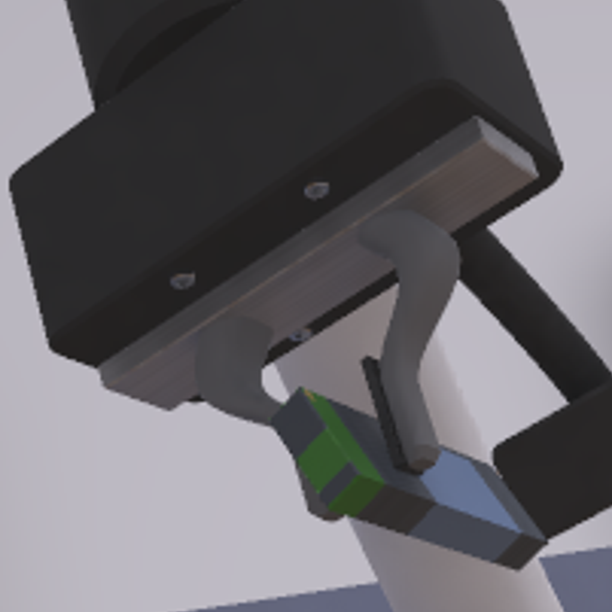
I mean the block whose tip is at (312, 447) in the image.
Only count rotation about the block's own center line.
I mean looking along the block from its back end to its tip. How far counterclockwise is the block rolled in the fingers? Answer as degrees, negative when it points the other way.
-18
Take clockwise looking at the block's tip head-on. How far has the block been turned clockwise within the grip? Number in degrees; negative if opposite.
-18
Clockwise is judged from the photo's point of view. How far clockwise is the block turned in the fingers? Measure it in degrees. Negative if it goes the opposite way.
-18
